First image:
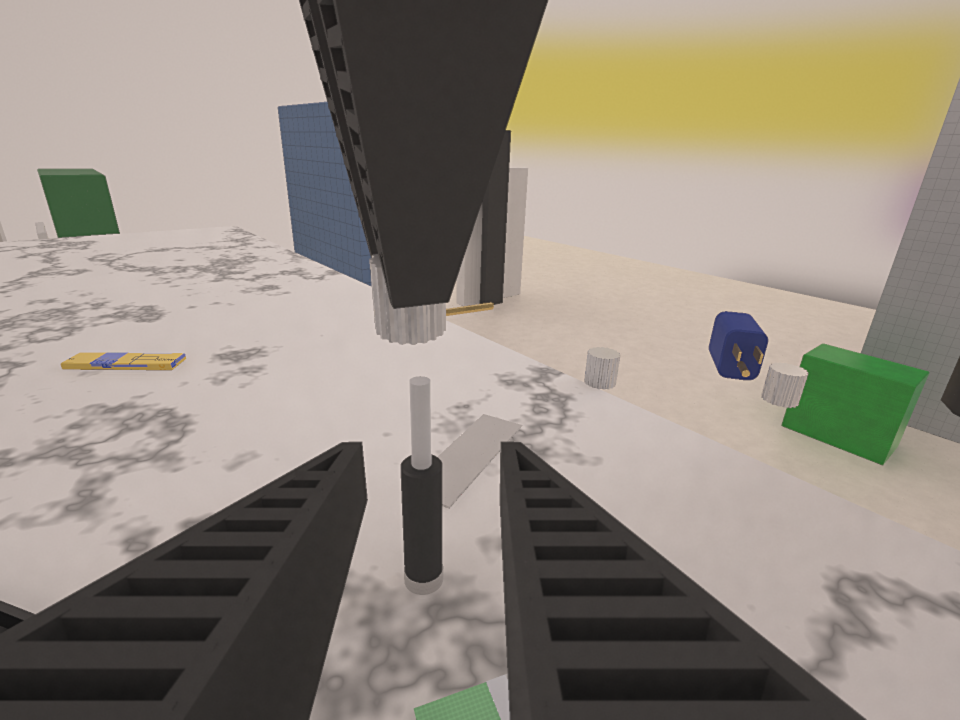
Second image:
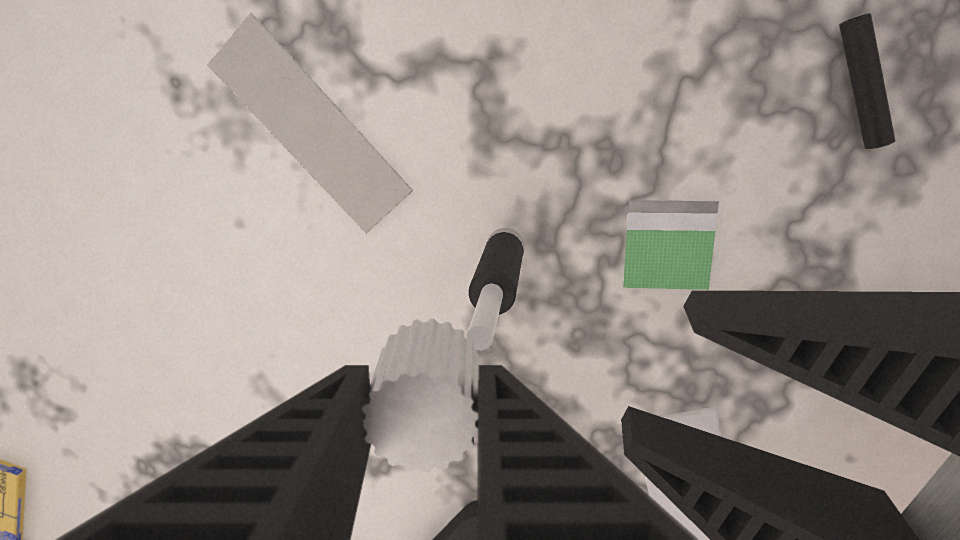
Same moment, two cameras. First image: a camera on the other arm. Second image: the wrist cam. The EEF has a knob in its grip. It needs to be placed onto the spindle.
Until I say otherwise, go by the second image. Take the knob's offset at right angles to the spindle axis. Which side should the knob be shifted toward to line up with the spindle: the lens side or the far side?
the lens side

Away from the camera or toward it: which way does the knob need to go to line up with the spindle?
toward

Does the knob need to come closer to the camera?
Yes.

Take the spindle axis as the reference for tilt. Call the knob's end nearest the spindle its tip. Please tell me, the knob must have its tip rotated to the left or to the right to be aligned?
To the right.

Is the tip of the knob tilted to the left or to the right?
The tip is tilted to the left.

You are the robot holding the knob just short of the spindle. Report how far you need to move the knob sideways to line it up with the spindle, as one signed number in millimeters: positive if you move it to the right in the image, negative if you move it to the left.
+8.3 mm

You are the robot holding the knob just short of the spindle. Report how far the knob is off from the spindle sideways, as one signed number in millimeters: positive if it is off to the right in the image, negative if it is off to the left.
-8.3 mm
